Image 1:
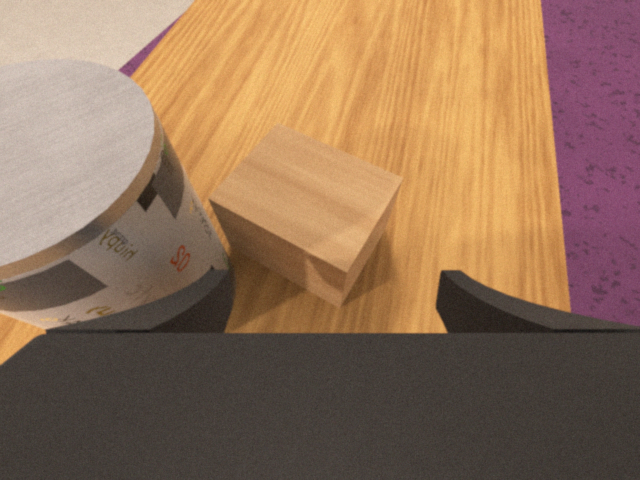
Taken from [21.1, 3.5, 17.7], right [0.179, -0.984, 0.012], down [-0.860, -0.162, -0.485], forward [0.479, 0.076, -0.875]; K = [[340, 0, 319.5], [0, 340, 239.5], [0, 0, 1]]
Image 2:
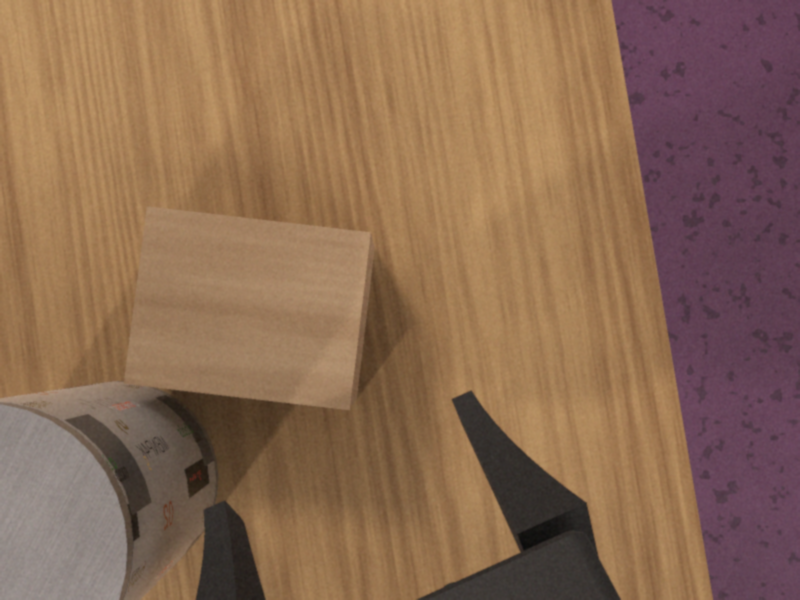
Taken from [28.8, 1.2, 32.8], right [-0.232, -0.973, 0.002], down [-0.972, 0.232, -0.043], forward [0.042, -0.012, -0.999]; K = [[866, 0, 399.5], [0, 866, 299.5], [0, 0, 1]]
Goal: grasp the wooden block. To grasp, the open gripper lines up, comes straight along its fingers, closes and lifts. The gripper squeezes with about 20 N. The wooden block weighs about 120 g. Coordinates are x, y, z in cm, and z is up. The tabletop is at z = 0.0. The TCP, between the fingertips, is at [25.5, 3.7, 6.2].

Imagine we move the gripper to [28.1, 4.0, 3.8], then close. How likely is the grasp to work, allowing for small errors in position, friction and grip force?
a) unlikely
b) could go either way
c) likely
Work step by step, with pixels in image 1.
Open fingertips: [252, 252] and [415, 252]
Their height above the table: 3.8 cm
Way in: clear.
The fingers overlap it by 1.6 cm from their tips.
They meet a corner or a slope.
That's too steep for friction to hold.
Answer: a

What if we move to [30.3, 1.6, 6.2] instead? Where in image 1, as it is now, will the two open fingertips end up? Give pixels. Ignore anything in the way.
[313, 192] and [489, 192]

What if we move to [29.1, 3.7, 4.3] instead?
[263, 231] and [425, 231]
